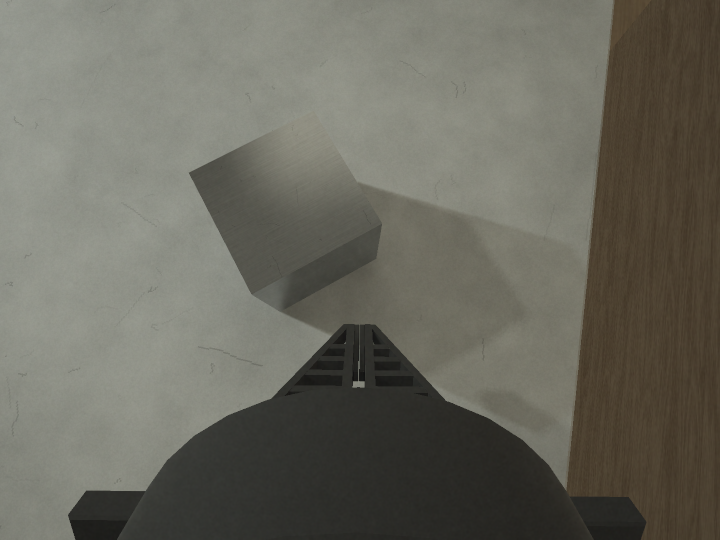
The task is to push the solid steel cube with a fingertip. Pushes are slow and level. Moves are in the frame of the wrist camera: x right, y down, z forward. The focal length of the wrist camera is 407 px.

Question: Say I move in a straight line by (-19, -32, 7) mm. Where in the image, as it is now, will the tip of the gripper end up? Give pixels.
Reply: (311, 247)

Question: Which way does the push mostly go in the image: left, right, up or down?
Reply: up

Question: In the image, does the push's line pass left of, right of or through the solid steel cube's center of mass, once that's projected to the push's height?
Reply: Through it

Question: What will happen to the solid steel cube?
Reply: It slides along with almost no turn.

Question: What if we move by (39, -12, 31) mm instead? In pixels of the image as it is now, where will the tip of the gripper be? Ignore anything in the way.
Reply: (443, 294)

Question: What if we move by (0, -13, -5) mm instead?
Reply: (359, 295)

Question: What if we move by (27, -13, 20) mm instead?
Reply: (422, 293)

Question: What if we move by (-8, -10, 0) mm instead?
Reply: (339, 302)

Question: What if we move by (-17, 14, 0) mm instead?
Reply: (316, 364)
